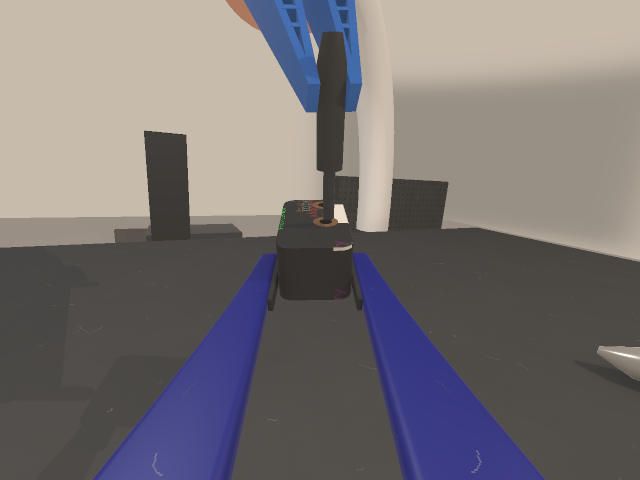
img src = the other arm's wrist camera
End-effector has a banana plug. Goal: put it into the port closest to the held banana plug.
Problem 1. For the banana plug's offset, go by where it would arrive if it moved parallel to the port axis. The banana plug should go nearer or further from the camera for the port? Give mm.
Further, 3.3 mm.

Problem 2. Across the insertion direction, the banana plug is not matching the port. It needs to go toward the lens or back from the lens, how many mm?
Back from the lens, 3.3 mm.

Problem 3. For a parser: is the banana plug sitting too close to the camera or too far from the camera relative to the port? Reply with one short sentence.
It is too close to the camera.

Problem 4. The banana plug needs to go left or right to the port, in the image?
Left

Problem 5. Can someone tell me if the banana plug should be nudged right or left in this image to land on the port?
It should be nudged left.

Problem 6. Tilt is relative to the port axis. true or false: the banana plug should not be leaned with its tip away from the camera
true
